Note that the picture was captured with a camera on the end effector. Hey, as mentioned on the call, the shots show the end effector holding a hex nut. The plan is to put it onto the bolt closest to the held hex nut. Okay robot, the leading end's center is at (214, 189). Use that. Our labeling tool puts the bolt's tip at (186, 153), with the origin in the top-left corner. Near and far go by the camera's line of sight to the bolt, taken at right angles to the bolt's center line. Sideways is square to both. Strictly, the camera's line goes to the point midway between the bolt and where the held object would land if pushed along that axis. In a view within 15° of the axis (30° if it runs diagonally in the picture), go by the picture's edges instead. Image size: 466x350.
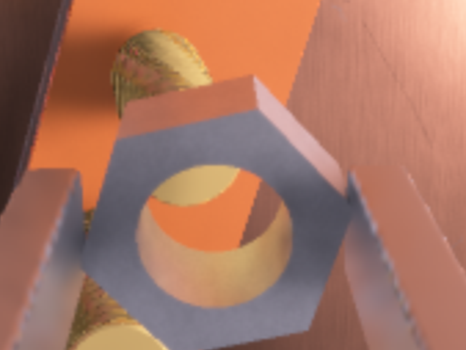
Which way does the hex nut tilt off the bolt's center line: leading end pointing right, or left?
right
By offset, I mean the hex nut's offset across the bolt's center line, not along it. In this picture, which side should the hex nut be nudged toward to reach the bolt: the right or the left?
It should be nudged toward the left.
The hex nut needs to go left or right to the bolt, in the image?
Left
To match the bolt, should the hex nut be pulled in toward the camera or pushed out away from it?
Pulled in
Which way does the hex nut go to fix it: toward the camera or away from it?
Toward the camera, 1 mm.
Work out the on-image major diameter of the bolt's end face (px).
110 px
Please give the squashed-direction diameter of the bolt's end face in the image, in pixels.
103 px
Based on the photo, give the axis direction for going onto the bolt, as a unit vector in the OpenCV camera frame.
[-0.13, -0.30, 0.95]
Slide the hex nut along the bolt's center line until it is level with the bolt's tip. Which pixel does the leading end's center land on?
(199, 153)
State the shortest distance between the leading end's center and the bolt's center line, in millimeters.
2 mm
